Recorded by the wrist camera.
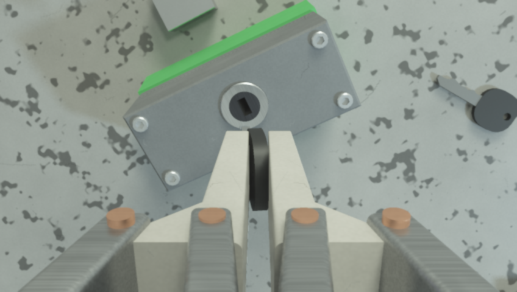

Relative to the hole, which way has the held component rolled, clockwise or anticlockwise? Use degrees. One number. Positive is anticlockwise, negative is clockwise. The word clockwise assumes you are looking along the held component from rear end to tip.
-25
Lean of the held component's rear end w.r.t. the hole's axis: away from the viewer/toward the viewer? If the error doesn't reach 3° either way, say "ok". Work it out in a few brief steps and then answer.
If it were straight, the held component would be seen about 19° from end-on
It's seen about 19° from end-on
Its rear end leans 19 - 19 = 0°
Final answer: ok
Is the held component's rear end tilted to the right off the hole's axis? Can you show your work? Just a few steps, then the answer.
Tip at (243, 128)
30 mm back along its center line: (254, 161)
If it were straight, that would be at (243, 163)
The difference has a component of 11.5 px to the right
At about 3.57 px/mm, that's 11.5 / 3.57 = 3.2 mm
Its rear end leans asin(3.2 / 30) = 6° that way, so its tip points to the left
Final answer: yes
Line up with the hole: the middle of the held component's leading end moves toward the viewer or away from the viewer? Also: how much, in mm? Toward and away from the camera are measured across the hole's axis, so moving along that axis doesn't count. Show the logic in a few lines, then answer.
Tip at (243, 128), hole at (244, 106)
Gap along the axis ≈ 30.1 mm
Pushed straight in, it lands at (243, 104)
Its miss has a component of 2.5 px toward the viewer
Scale that way ≈ 2.41 px/mm
Offset = 2.5 / 2.41 = 1.0 mm
Final answer: 1.0 mm away
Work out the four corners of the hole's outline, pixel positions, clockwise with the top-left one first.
(236, 100), (244, 96), (252, 112), (244, 116)
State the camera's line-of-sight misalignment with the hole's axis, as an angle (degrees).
16
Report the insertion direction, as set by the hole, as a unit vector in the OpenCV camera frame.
[-0.03, -0.36, 0.93]
